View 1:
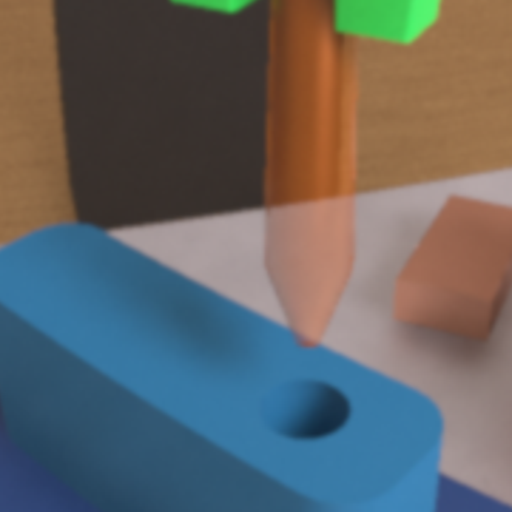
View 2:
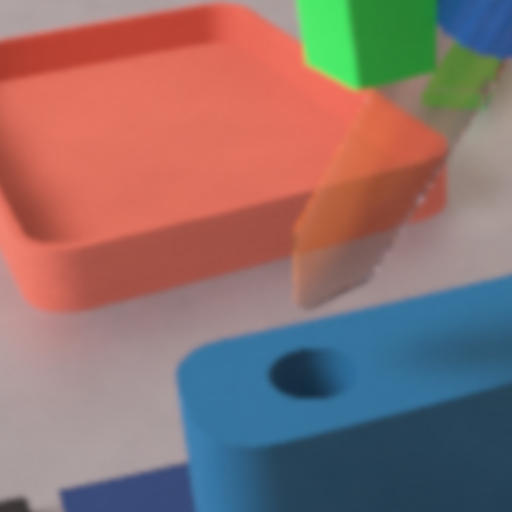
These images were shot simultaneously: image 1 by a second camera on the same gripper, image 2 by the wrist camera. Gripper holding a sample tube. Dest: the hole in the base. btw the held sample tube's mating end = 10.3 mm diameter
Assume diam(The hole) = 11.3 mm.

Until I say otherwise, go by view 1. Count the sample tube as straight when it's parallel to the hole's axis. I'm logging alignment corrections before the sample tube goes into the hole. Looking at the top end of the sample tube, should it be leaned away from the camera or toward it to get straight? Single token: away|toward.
toward

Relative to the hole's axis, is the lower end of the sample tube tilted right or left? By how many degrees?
1 degree left

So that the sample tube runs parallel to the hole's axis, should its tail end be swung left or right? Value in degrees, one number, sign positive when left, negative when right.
1

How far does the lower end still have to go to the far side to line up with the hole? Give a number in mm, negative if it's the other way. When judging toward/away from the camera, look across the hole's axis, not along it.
0
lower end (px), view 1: (307, 344)
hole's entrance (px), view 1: (304, 408)
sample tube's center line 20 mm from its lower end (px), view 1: (310, 174)
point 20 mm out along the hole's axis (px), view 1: (304, 276)
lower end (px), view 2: (305, 301)
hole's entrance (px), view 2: (313, 372)
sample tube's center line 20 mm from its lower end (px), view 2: (373, 185)
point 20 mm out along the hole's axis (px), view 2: (304, 227)
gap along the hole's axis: 10 mm
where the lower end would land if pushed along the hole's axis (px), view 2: (310, 373)
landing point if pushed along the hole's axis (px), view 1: (307, 409)
